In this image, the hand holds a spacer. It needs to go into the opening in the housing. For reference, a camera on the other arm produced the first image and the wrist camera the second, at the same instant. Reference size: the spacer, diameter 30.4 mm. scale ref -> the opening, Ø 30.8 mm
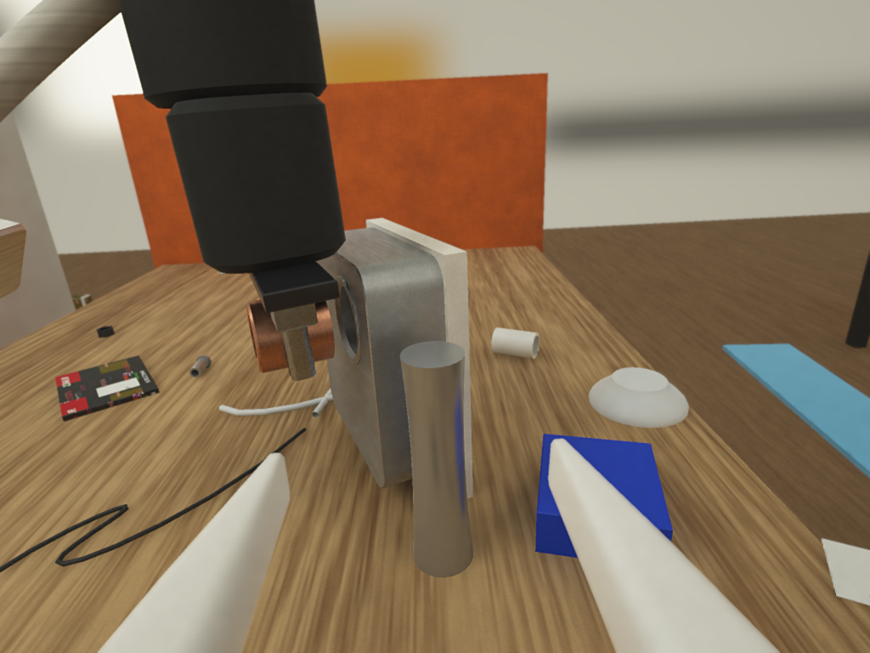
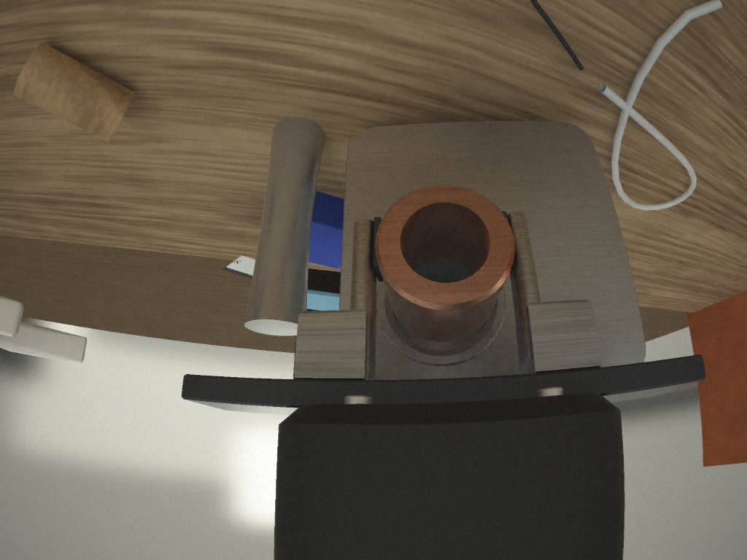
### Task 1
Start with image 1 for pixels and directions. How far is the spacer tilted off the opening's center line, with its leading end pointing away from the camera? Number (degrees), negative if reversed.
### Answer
0

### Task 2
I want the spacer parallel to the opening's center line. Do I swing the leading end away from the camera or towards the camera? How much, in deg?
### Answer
0°

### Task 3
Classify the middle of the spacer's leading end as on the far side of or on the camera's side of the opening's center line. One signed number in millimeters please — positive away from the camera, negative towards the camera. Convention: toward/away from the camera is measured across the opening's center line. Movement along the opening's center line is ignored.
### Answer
0.2

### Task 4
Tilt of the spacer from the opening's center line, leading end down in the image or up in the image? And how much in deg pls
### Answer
0°
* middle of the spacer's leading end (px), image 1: x=325, y=324
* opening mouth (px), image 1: x=345, y=320
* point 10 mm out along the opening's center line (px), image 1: x=323, y=325
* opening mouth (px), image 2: x=441, y=299
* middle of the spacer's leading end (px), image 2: x=442, y=289
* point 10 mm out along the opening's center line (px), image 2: x=441, y=288
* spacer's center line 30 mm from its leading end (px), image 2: x=445, y=241
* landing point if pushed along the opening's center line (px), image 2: x=441, y=299
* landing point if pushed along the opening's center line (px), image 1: x=345, y=320
